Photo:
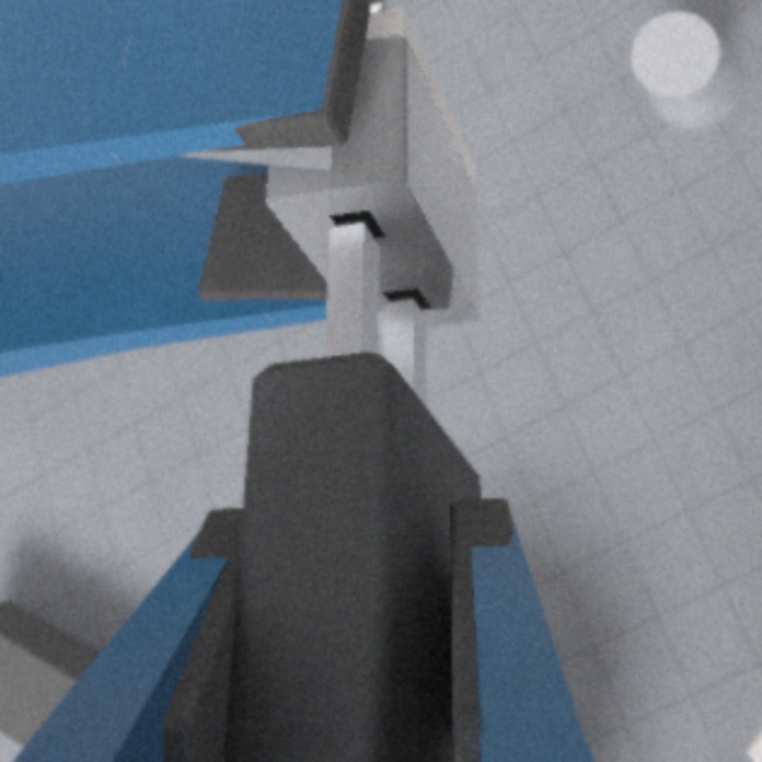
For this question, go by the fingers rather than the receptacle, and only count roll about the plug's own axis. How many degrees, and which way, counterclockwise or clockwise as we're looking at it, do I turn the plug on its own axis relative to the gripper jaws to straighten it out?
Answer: 13 degrees clockwise
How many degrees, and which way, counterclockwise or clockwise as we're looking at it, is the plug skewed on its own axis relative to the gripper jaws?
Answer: 13 degrees counterclockwise
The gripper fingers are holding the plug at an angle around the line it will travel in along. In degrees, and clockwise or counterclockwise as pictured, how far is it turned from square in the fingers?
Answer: 13 degrees, counterclockwise
